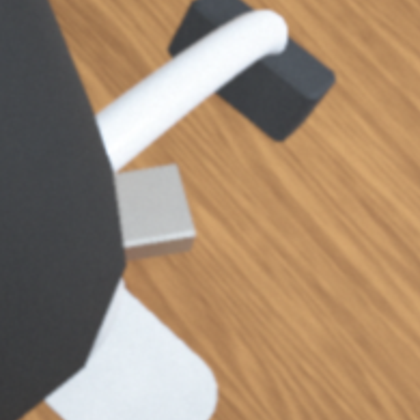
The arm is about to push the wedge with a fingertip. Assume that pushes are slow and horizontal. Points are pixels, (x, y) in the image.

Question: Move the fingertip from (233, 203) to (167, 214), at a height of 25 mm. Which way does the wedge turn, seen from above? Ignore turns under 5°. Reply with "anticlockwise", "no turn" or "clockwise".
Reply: no turn
